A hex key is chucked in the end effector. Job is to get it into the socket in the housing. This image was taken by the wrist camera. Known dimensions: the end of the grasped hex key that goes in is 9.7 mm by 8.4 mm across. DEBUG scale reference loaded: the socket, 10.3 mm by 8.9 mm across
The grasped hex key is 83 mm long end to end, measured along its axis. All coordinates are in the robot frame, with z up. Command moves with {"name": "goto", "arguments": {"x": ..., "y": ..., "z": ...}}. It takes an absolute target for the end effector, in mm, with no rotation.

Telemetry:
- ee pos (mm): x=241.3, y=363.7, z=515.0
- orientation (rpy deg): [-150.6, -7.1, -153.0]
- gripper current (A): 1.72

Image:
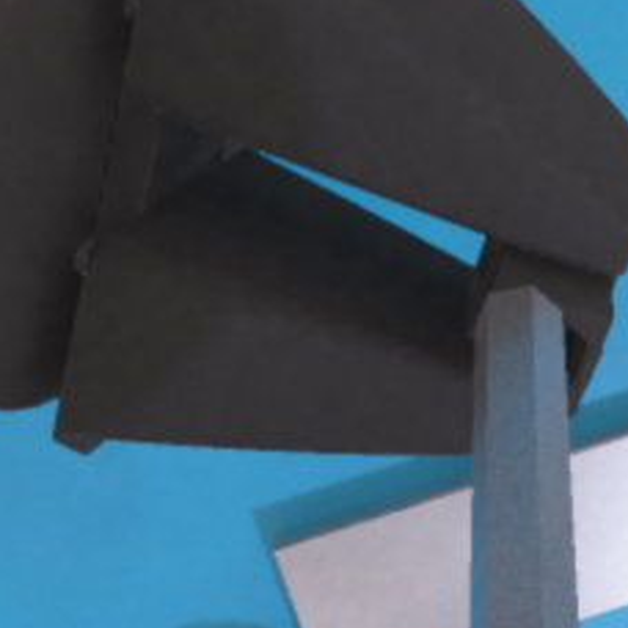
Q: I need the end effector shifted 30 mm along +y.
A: {"name": "goto", "arguments": {"x": 241.3, "y": 393.7, "z": 515.0}}
